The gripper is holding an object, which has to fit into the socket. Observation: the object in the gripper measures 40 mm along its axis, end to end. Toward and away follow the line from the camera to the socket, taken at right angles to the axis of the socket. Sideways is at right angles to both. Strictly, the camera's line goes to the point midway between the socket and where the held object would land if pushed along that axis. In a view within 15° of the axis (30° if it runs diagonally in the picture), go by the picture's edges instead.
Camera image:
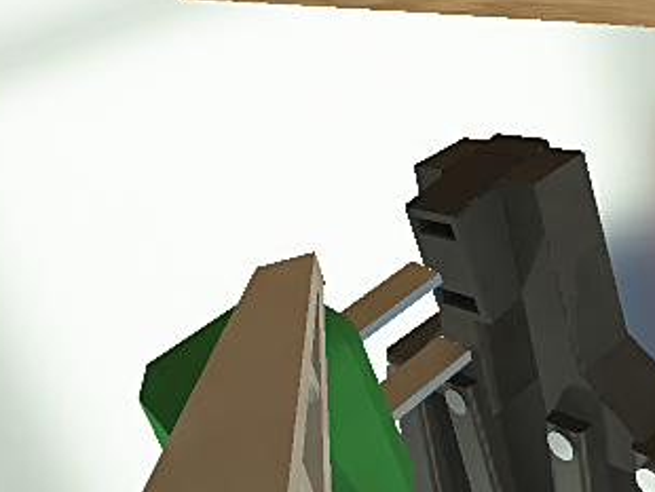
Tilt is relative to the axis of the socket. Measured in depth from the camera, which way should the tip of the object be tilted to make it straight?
Away from the camera

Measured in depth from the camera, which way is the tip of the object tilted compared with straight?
Toward the camera

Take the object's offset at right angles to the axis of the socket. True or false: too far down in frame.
True

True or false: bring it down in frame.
False

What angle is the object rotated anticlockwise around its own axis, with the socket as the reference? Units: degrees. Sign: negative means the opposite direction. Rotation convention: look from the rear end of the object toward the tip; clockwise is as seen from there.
1

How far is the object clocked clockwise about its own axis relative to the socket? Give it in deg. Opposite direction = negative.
-1

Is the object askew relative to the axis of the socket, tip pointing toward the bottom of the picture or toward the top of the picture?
Down

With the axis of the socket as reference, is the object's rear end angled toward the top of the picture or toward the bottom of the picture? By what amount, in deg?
4 degrees up

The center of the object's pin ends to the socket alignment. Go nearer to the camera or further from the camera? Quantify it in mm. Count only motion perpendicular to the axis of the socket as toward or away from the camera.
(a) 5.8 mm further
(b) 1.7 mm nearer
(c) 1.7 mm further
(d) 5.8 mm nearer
a

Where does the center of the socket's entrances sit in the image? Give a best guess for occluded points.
(446, 264)

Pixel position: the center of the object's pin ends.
(443, 308)

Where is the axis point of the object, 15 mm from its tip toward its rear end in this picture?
(359, 372)

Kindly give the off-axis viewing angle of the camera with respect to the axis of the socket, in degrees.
57

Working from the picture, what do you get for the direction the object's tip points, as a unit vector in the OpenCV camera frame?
[0.79, -0.42, 0.46]

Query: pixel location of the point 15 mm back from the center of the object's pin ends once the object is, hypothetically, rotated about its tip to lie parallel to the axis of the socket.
(369, 376)

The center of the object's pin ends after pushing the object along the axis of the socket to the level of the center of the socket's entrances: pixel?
(481, 272)

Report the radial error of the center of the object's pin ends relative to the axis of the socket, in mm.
7.2
